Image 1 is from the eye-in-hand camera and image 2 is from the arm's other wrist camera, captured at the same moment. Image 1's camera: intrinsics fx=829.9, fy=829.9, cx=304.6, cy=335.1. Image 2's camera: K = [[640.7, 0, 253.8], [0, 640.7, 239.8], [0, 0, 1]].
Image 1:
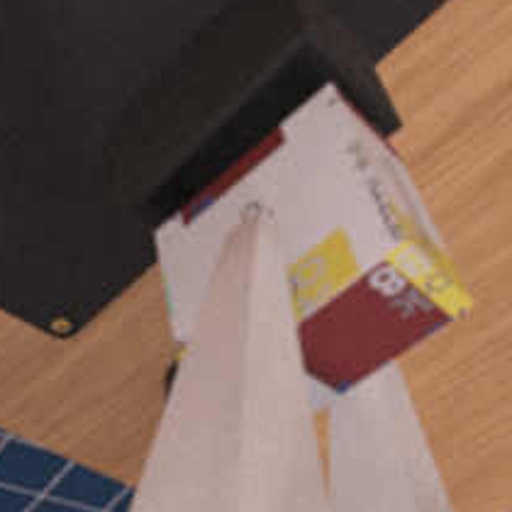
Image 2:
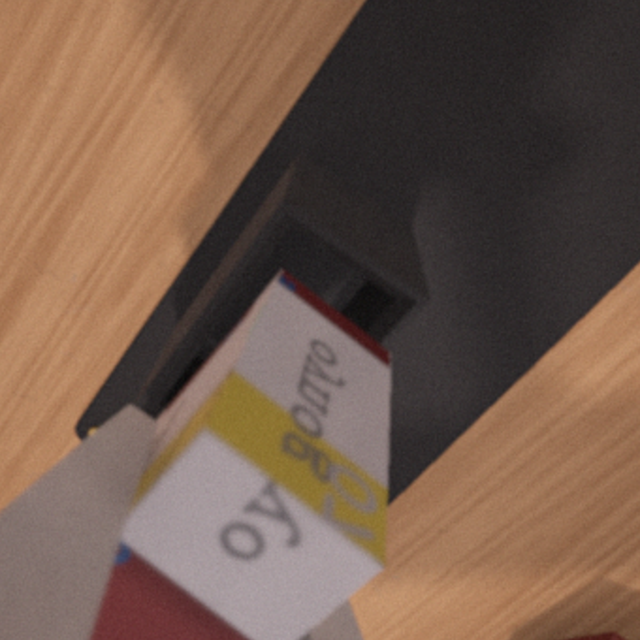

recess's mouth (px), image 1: (259, 168)
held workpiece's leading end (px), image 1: (274, 190)
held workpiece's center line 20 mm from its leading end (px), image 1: (302, 272)
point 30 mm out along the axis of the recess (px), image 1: (287, 280)
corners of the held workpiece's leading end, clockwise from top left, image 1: (155, 231), (330, 81), (395, 148), (227, 280)
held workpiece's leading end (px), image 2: (253, 402)
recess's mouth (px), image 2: (268, 361)
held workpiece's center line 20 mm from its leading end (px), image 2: (216, 497)
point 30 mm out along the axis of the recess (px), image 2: (235, 502)
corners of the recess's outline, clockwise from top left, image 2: (289, 231), (397, 304), (250, 472), (155, 411)
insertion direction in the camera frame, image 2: [0.14, -0.34, 0.93]
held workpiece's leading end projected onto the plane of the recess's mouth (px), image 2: (261, 370)
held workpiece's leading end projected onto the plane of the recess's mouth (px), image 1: (266, 161)
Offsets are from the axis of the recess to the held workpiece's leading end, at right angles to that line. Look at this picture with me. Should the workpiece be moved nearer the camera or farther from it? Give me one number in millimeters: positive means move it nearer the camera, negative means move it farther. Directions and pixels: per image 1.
-1.1 mm
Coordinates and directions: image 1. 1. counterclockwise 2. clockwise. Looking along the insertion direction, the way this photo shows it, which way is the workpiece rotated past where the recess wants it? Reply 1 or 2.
2
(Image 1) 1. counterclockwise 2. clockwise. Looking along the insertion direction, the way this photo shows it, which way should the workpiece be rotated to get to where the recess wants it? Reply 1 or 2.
1
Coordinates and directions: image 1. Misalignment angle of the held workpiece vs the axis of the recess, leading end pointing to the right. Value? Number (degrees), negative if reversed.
-2.5
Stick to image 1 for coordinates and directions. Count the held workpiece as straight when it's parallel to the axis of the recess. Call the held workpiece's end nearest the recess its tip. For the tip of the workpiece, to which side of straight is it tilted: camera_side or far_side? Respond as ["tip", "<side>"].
["tip", "camera_side"]
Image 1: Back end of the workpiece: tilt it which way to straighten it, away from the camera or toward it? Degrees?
Toward the camera, 3.9°
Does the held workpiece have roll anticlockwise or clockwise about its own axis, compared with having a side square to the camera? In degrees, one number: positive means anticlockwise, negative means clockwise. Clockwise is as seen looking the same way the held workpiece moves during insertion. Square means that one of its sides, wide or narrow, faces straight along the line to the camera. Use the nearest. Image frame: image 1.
25.7
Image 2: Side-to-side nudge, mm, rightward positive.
0.7 mm
